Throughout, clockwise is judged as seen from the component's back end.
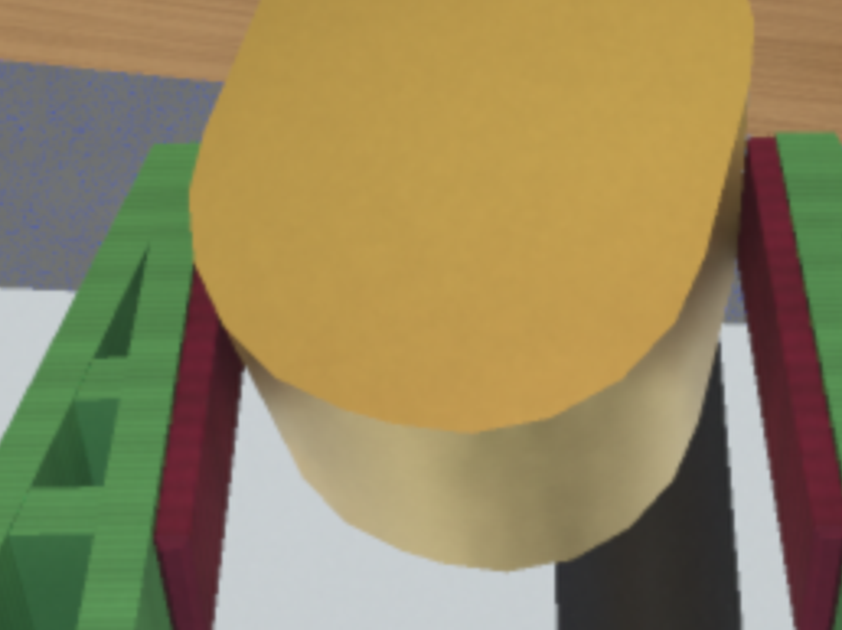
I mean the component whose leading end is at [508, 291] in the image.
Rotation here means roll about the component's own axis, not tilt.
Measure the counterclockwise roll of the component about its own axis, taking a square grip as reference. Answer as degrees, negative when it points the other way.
-18
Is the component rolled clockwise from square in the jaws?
yes
